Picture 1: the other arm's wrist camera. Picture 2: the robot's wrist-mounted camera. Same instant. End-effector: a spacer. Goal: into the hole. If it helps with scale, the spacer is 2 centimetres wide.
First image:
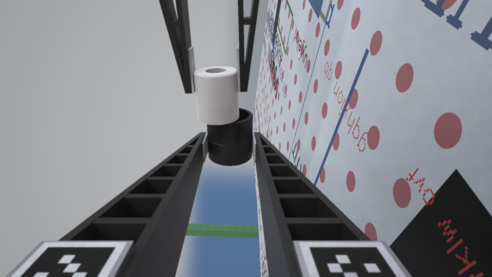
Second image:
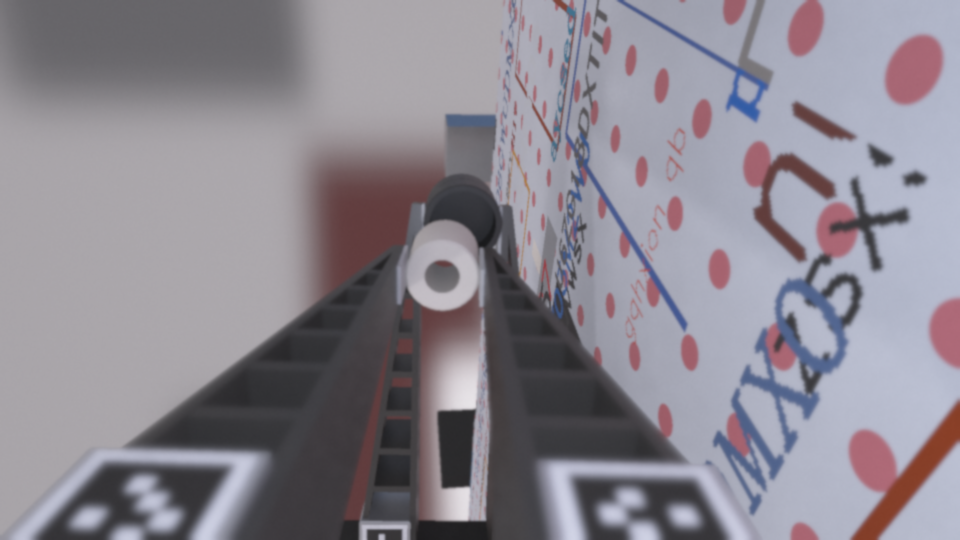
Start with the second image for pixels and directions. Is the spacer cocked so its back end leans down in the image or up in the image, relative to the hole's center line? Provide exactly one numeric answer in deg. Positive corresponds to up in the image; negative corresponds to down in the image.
-1
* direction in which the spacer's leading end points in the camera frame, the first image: [0.03, 0.90, 0.44]
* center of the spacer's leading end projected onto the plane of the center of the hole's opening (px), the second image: (445,250)
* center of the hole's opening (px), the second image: (462,224)
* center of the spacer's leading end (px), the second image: (445,252)
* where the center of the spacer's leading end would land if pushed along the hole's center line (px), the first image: (218,120)
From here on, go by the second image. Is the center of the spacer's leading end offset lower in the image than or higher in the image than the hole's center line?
lower
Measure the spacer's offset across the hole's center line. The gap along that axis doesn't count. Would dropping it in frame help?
No
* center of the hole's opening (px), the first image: (229,114)
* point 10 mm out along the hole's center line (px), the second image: (463,232)
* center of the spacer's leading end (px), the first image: (218,116)
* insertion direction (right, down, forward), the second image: [-0.03, -0.31, 0.95]
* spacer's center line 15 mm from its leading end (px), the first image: (216,86)
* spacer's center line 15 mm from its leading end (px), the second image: (443,267)
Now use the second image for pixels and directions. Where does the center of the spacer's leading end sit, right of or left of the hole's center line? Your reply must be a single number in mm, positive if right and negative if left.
-5.4
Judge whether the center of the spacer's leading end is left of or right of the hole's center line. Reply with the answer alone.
left
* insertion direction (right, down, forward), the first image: [0.00, 0.91, 0.42]
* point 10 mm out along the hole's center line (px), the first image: (229,95)
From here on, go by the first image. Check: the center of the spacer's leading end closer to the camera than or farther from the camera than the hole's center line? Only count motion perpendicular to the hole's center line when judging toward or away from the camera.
closer
